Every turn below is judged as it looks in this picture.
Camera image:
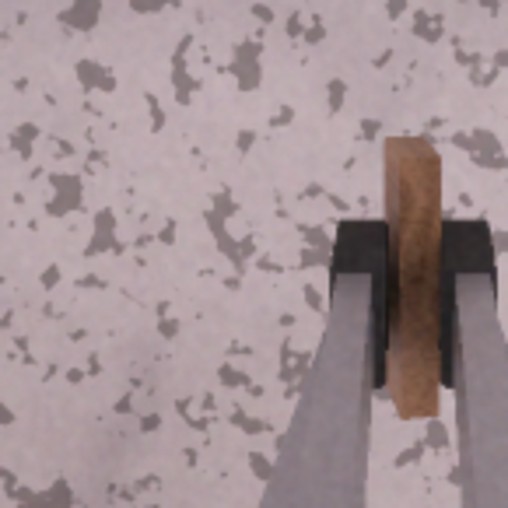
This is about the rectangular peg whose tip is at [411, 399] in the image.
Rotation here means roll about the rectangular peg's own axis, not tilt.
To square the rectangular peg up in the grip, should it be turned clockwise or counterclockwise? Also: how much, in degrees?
12.2 deg clockwise
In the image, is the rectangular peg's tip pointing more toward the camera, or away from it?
away
